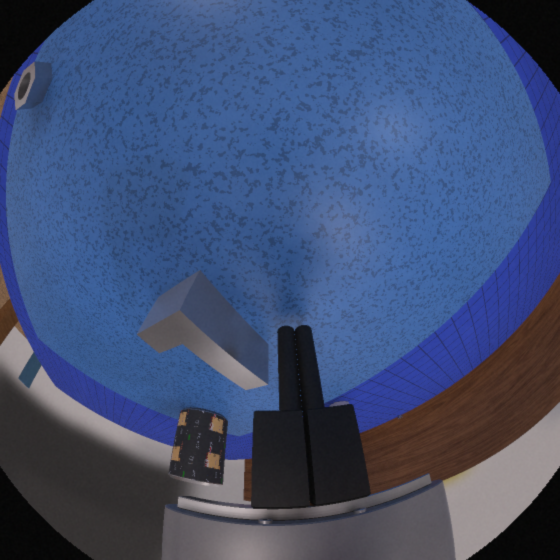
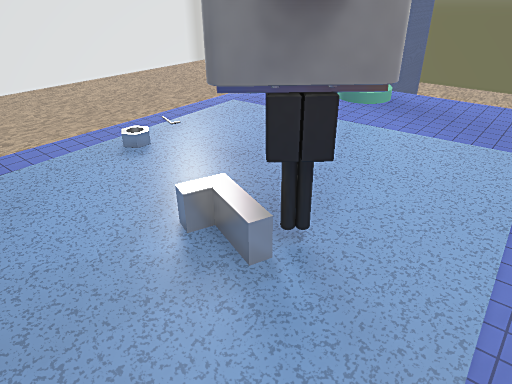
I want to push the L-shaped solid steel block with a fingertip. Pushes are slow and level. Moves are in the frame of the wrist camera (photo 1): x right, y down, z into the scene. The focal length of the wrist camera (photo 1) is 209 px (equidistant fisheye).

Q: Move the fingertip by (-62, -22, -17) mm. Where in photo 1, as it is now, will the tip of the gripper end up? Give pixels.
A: (190, 299)

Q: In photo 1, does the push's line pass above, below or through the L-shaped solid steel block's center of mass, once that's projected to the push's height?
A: Above it

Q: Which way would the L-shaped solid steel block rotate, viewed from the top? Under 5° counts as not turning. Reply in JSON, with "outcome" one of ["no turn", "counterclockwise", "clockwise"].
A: {"outcome": "counterclockwise"}
